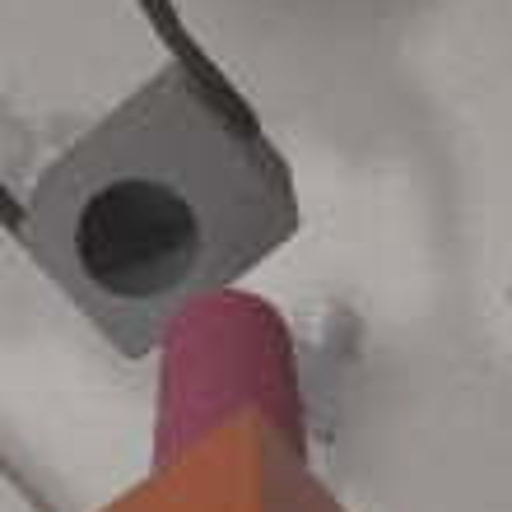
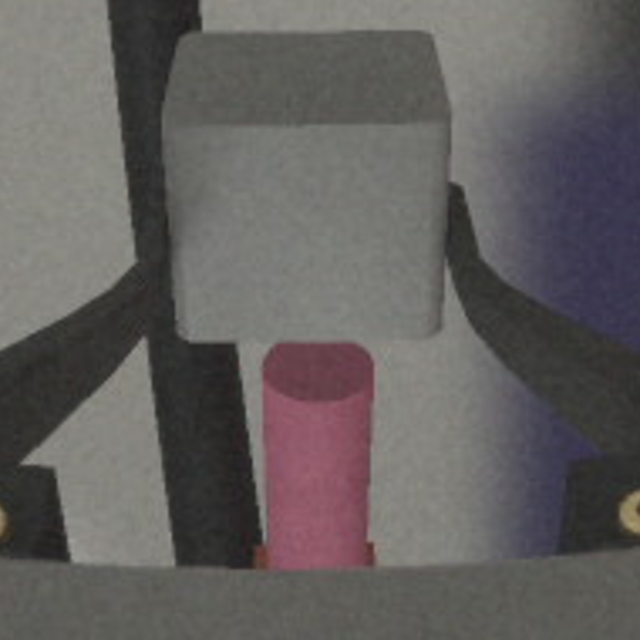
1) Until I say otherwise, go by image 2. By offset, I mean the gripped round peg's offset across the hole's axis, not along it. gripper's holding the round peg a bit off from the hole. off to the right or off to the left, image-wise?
to the right
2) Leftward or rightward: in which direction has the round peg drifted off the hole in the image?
Rightward
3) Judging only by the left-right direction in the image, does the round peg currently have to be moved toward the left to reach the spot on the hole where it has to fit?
Yes
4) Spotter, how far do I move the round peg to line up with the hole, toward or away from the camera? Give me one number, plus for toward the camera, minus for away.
+13 mm
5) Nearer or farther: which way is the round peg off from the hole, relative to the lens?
Farther
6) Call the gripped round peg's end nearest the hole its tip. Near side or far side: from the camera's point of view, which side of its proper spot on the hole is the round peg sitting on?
Far side
